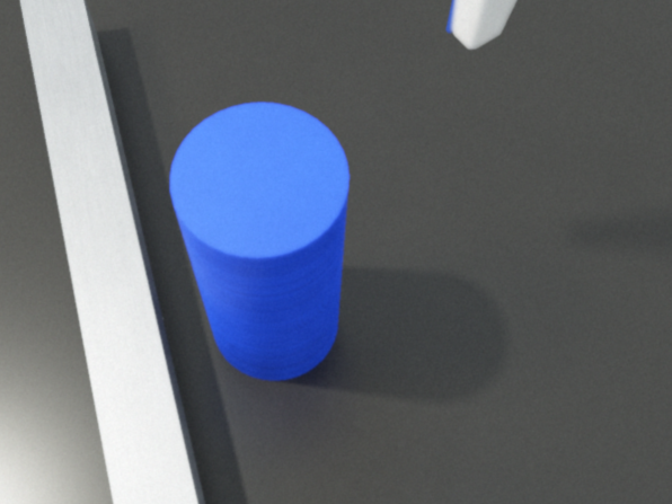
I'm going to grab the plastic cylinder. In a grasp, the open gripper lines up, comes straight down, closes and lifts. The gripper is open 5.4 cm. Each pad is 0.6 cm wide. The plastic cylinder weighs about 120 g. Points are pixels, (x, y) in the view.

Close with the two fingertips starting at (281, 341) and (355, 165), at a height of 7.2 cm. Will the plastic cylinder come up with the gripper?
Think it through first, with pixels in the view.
Way in: clear.
The fingers overlap it by 2.4 cm from their tips.
They meet a corner or a slope.
That's too steep for friction to hold.
Answer: No
